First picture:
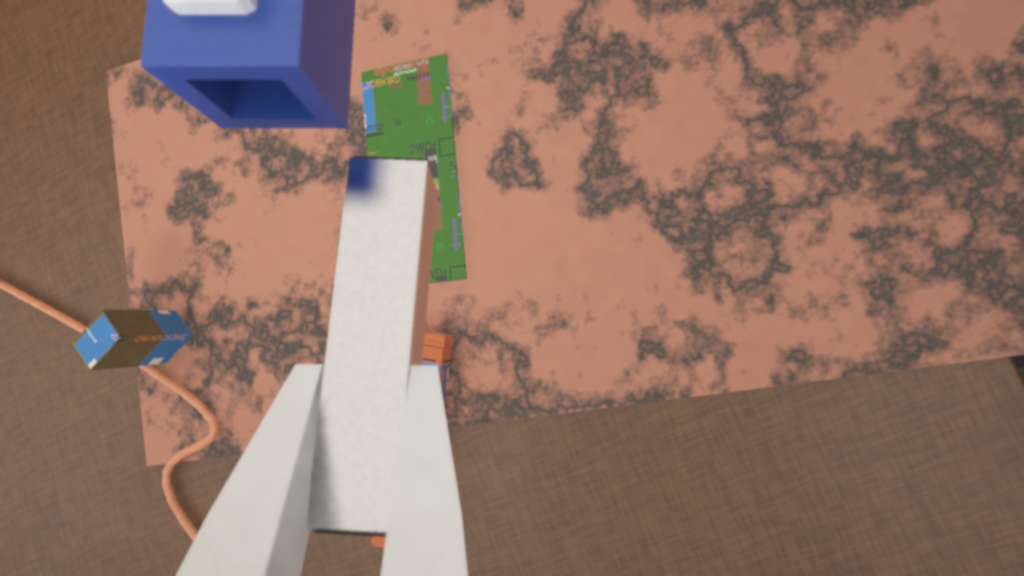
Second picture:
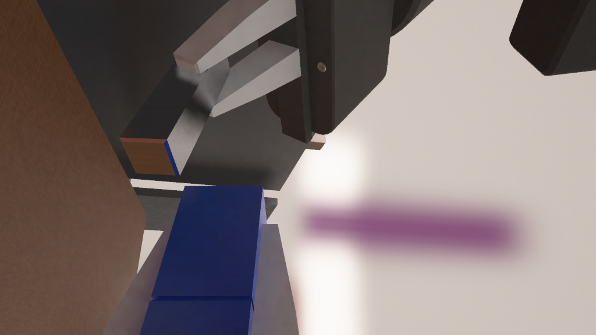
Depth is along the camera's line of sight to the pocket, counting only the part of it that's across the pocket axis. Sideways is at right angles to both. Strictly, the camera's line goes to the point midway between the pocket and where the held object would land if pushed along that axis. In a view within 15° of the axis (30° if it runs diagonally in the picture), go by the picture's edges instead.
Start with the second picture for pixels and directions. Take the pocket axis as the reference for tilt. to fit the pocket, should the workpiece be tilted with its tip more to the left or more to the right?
right
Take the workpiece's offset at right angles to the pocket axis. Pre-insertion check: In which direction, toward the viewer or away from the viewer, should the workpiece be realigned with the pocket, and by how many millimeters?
Away from the viewer, 9.0 mm
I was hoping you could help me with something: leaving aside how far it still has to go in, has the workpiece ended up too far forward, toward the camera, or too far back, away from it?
forward
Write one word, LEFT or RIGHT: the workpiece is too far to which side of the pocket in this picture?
LEFT
